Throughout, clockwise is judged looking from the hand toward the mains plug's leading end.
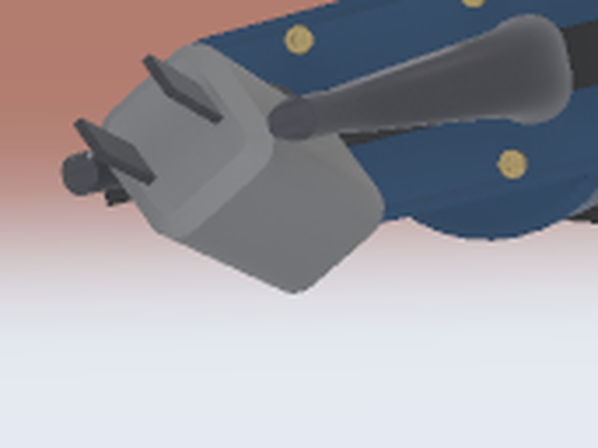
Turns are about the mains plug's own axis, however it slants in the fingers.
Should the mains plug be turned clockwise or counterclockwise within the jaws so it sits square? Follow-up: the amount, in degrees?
Counterclockwise, 28.5°
